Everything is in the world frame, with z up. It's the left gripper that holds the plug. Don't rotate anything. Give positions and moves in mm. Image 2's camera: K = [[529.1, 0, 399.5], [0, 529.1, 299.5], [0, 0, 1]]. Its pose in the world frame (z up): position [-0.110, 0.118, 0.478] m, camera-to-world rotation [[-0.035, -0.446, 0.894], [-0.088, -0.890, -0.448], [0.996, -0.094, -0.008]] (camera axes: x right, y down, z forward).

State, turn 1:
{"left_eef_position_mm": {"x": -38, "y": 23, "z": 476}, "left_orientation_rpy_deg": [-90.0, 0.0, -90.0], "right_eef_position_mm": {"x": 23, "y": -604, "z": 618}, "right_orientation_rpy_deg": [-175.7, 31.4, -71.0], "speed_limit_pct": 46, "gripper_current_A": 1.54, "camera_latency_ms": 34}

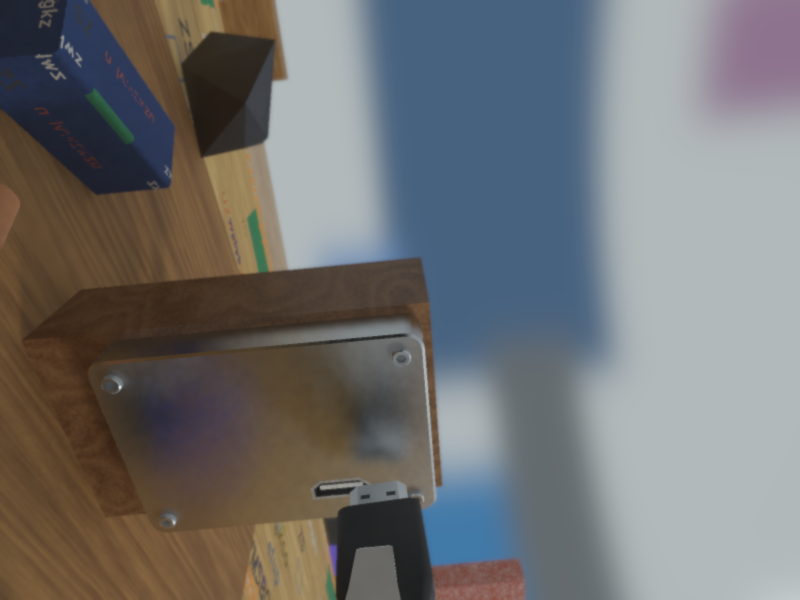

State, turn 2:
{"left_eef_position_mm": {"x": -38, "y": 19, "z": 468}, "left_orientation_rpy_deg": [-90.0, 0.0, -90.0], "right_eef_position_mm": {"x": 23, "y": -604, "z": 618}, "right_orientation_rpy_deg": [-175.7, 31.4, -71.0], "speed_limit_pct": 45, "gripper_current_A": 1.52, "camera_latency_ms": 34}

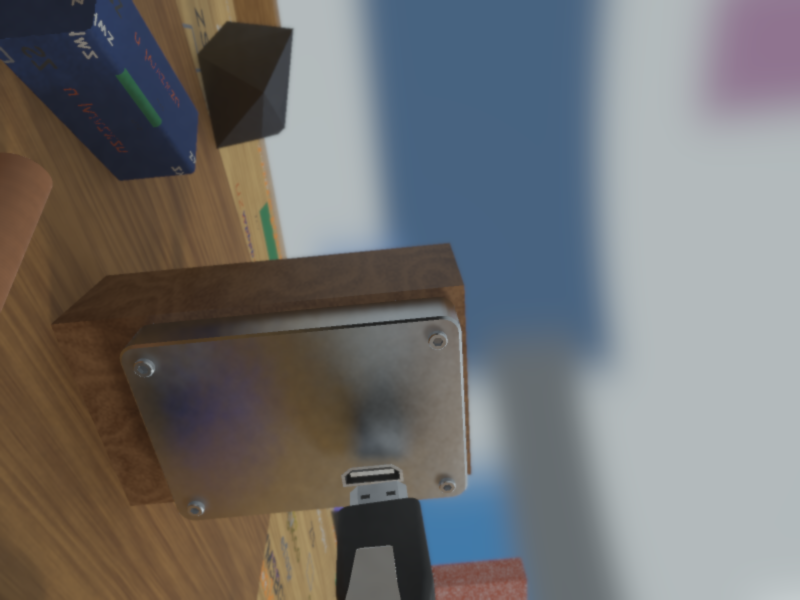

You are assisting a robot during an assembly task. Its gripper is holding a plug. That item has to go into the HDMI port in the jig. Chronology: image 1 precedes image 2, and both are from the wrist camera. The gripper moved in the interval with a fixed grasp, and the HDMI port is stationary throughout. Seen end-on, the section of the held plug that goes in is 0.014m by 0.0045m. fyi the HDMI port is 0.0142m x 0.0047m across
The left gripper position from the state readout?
{"x": -38, "y": 19, "z": 468}
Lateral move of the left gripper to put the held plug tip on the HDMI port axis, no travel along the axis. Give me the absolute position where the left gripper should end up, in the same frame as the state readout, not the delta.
{"x": -38, "y": 18, "z": 466}
